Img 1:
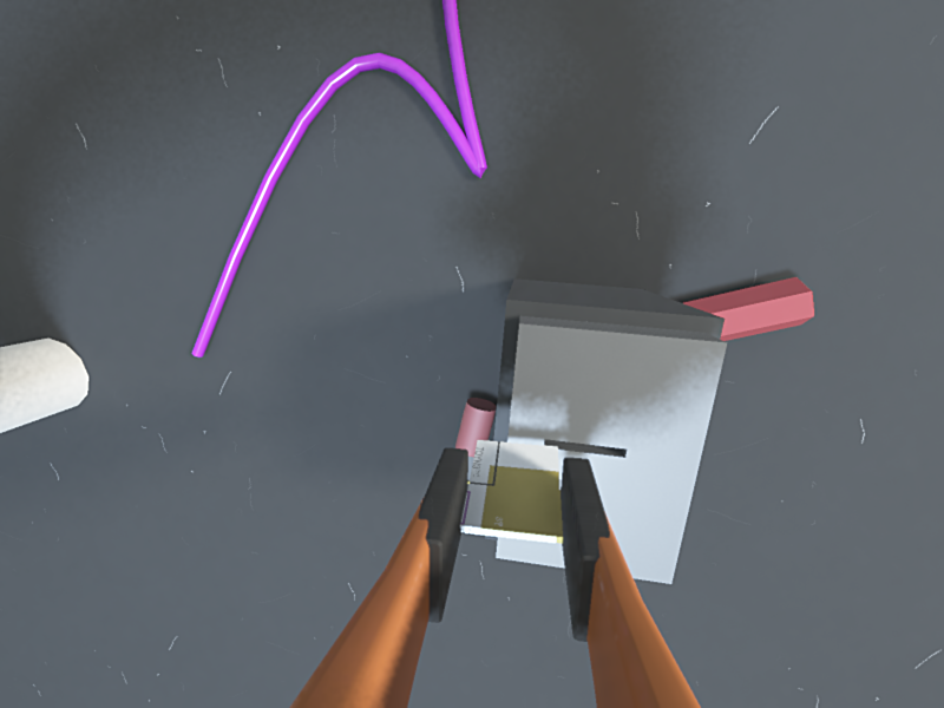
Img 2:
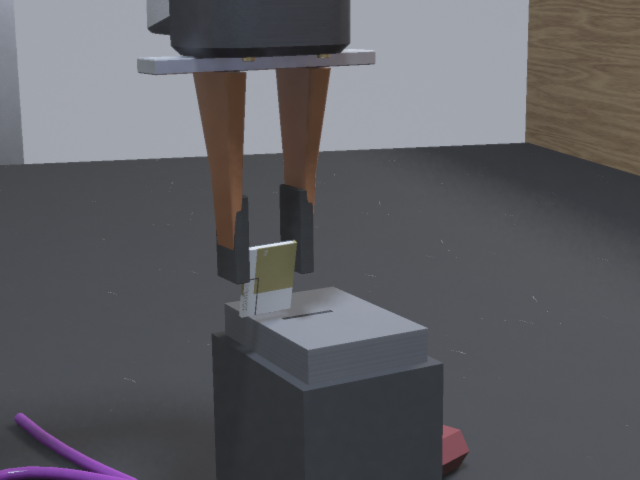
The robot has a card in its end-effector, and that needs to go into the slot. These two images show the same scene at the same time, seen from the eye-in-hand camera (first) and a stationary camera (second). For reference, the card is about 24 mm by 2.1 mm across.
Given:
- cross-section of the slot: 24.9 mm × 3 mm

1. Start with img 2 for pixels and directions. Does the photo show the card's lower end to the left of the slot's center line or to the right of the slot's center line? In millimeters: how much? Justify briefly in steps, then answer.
Leading end at [264, 312], slot at [307, 314]
Gap along the axis ≈ 4.2 mm
Pushed straight in, it lands at [265, 321]
Its miss has a component of 42.6 px to the left
Scale that way ≈ 2.29 px/mm
Offset = 42.6 / 2.29 = 18.6 mm
Answer: 18.6 mm left
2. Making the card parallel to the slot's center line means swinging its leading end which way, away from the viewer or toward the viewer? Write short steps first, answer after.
If it were straight, the card would be seen about 74° from end-on
It's seen about 62° from end-on
Its tail end leans 74 - 62 = 12° toward the viewer, so its leading end points away from the viewer
Answer: Toward
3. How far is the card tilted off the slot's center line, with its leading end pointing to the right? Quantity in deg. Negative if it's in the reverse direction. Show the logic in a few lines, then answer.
Leading end at [264, 312]
30 mm back along its center line: [270, 249]
If it were straight, that would be at [263, 244]
The difference has a component of 7.5 px to the right
At about 2.37 px/mm, that's 7.5 / 2.37 = 3.2 mm
Its tail end leans asin(3.2 / 30) = 6° that way, so its leading end points to the left
Answer: -6
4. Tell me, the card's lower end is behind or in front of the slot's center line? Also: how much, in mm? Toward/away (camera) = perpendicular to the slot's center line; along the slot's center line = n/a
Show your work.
Img 2: leading end at [264, 312], slot at [307, 314]
Img 1: leading end at [517, 445], slot at [584, 448]
Let g be the gap along the axis, d the offset away from img 2's camera, and s the offset to the right in img 2
s ≈ -18.6 mm
In img 2 it looks 1.4 mm out along the axis: 0.96 g + 0.28 d + 0.01 s = 1.4
In img 1 it looks -19.0 mm across the axis (right is positive): 0.76 d + 0.65 s = -19.0
Solving: g = 4.3 mm, d = -9.1 mm
Answer: 9.1 mm in front
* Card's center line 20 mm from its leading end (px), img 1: [513, 496]
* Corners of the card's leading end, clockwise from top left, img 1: [477, 439], [557, 446], [557, 451], [477, 444]
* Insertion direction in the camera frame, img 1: [0.12, -0.24, 0.96]
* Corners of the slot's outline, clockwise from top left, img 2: [281, 318], [330, 310], [333, 311], [284, 319]
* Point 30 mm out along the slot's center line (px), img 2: [306, 248]
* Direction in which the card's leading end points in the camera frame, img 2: [-0.10, 0.91, 0.41]
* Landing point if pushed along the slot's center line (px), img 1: [517, 439]
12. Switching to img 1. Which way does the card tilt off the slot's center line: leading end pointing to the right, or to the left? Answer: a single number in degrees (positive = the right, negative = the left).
3
